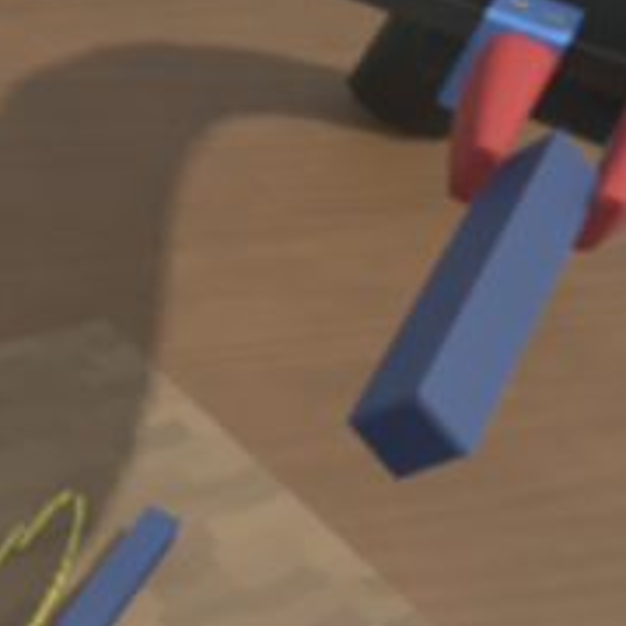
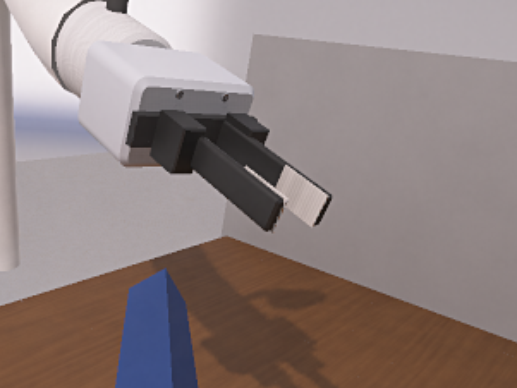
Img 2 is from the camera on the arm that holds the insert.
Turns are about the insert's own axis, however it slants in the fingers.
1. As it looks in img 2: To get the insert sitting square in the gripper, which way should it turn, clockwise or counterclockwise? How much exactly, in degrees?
Clockwise, 29°
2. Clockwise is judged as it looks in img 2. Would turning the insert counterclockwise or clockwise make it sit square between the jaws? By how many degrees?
Clockwise, 29°
